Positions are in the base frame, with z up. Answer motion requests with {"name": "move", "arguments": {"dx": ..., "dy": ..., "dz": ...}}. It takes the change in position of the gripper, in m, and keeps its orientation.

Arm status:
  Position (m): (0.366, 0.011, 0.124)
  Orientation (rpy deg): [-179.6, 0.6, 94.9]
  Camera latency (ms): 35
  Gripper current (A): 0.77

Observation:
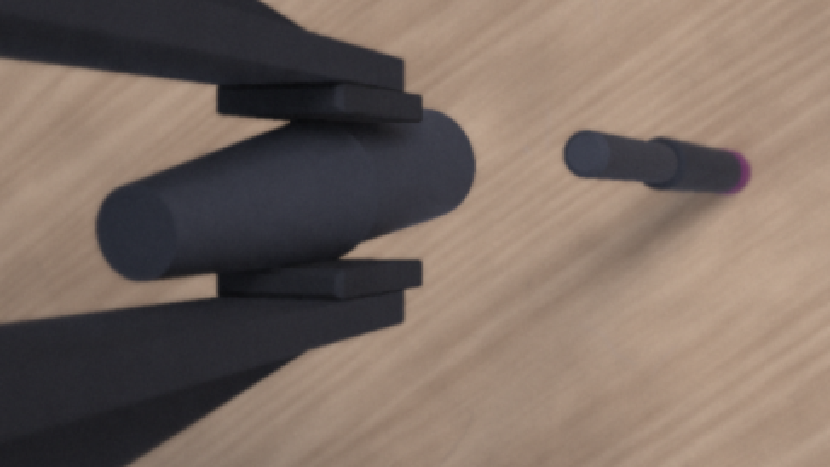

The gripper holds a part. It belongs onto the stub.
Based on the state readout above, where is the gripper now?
(0.366, 0.011, 0.124)

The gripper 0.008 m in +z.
{"name": "move", "arguments": {"dx": 0.000, "dy": 0.000, "dz": 0.008}}
